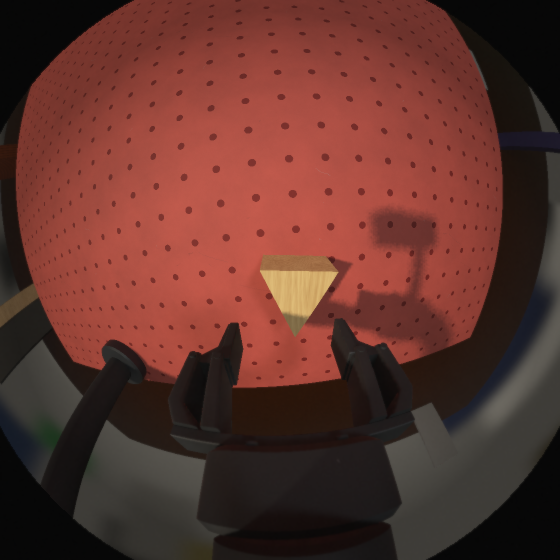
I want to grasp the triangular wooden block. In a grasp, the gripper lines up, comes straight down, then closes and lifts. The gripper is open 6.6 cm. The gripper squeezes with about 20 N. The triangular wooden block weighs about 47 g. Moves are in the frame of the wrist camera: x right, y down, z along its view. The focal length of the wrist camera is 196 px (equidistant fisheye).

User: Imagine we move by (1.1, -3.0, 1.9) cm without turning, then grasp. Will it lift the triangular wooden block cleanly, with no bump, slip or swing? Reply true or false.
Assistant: true
